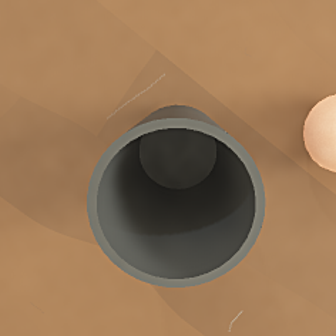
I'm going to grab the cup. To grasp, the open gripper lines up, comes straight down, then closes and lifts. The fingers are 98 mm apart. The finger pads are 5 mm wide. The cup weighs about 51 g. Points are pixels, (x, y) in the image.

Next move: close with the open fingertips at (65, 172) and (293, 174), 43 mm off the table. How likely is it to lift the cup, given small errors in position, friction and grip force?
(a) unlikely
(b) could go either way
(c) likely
c
